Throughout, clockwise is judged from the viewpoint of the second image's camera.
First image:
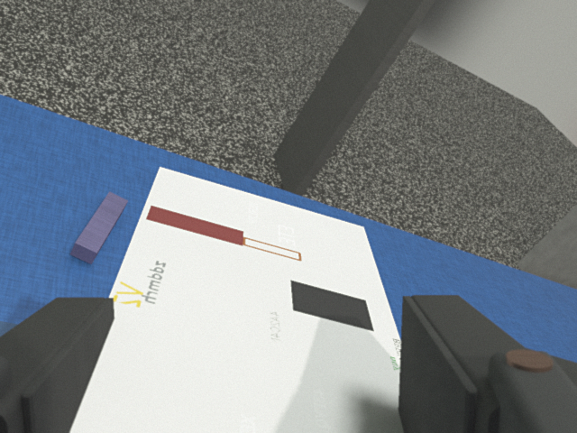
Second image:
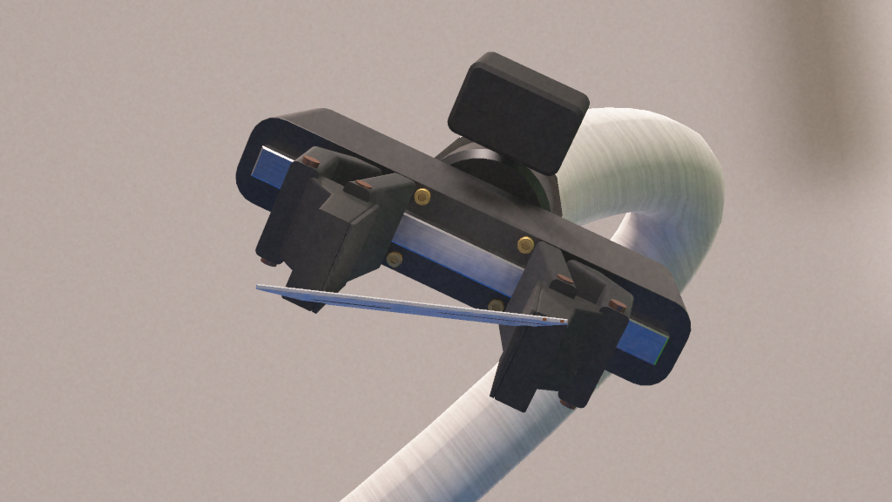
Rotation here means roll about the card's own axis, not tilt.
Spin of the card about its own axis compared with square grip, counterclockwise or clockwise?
counterclockwise
